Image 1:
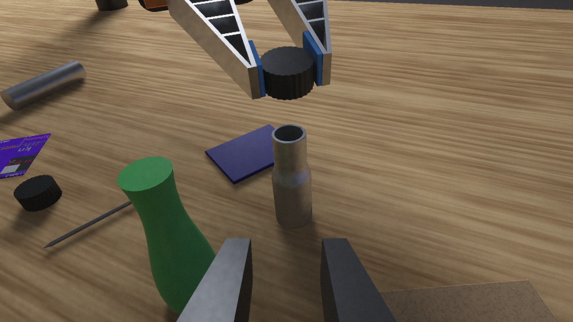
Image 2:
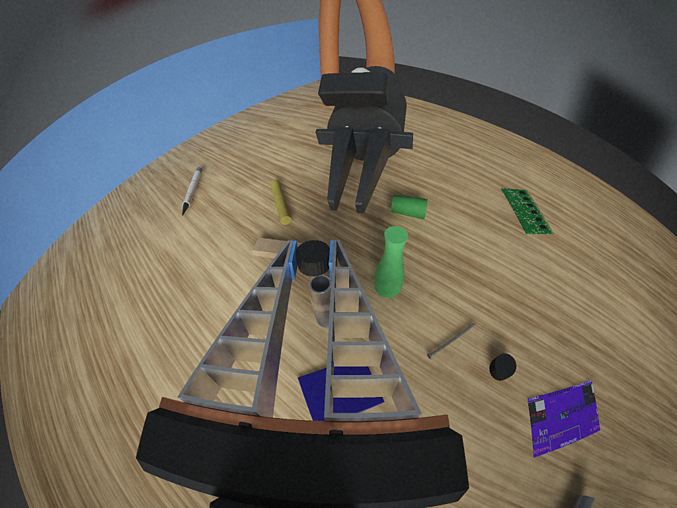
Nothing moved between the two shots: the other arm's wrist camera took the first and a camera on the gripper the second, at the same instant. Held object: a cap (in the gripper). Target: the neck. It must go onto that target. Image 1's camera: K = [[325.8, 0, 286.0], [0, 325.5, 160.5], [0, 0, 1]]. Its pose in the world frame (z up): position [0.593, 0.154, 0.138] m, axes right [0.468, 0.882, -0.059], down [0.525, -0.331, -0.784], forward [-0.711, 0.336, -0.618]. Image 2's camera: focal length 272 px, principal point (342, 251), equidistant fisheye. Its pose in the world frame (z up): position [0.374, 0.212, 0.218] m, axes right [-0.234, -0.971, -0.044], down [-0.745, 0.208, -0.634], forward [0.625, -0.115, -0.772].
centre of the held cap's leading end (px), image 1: (287, 84)
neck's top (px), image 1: (288, 133)
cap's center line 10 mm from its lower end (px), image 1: (286, 62)
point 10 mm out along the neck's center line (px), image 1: (287, 114)
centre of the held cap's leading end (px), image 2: (314, 264)
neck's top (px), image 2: (320, 283)
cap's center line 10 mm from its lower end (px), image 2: (313, 252)
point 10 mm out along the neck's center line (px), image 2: (318, 275)
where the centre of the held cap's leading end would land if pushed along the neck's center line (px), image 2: (318, 284)
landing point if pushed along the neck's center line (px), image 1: (290, 132)

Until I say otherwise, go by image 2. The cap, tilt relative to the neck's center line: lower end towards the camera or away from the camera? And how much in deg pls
towards, 9°

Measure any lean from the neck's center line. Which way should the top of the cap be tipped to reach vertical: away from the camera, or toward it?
toward

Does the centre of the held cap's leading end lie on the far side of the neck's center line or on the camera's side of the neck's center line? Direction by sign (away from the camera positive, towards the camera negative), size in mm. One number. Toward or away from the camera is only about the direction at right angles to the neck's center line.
0

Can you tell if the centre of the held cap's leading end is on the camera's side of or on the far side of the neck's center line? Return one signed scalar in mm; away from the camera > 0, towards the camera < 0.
0

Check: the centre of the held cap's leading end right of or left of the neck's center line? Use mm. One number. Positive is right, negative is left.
-1

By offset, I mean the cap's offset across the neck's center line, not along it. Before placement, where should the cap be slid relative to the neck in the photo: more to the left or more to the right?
It should be slid more to the right.

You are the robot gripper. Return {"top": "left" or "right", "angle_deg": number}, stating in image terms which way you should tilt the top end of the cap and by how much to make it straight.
{"top": "left", "angle_deg": 4}
